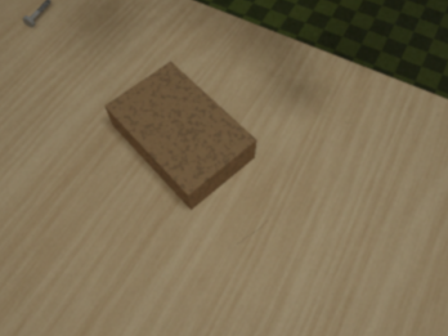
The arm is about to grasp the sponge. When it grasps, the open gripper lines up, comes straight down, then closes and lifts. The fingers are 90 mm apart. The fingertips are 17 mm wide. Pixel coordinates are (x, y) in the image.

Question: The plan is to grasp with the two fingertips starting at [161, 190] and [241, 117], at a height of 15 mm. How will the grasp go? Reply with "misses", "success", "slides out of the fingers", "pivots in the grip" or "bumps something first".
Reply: success
